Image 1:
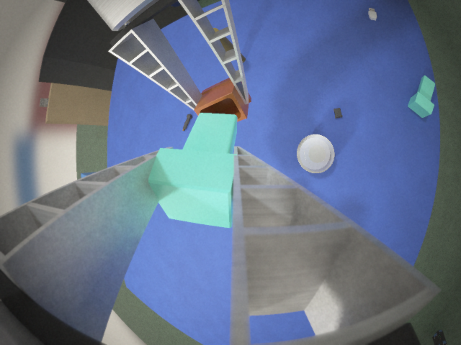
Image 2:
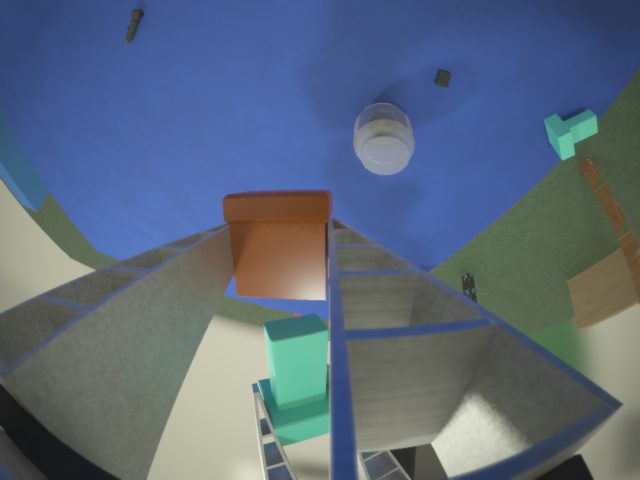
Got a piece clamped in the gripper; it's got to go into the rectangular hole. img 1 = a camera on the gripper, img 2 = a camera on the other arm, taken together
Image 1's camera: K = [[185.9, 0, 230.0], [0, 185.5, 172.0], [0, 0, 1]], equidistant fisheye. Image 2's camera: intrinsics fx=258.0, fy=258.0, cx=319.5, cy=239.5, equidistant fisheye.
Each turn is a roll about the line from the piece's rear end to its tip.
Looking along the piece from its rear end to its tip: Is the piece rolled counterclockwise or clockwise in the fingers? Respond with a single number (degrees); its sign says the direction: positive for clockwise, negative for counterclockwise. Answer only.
-0.1
